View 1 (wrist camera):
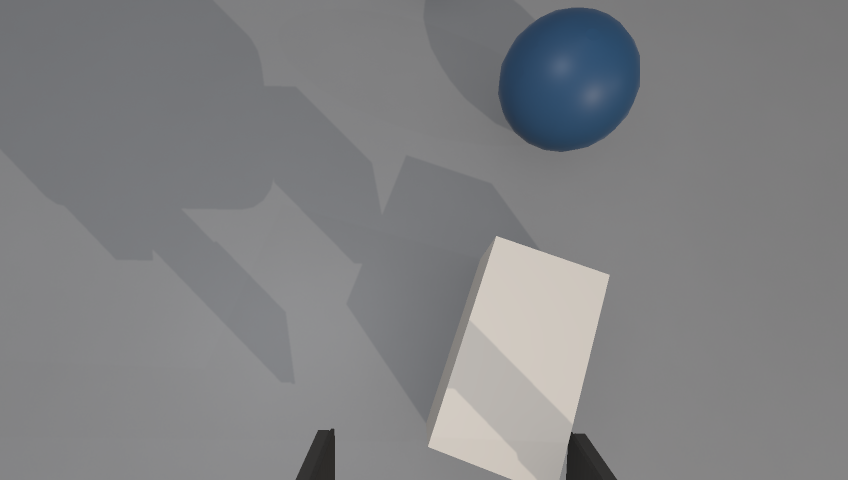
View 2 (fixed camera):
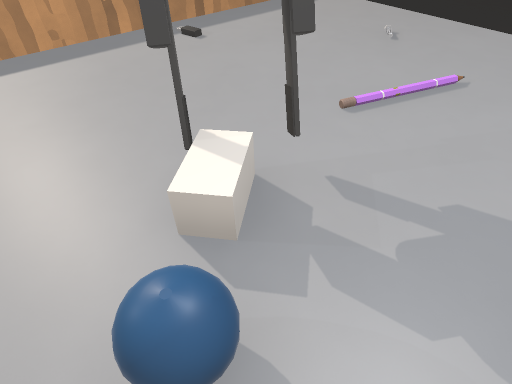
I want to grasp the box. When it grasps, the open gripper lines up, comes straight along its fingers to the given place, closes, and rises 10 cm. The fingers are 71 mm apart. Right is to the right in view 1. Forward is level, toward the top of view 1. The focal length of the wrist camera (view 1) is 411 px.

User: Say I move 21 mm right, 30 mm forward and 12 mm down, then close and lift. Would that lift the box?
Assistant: Yes.

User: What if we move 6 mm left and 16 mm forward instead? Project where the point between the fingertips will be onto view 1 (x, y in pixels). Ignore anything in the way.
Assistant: (431, 403)

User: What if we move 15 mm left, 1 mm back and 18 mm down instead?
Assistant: (405, 450)

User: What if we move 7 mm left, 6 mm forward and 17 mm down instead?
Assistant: (425, 428)
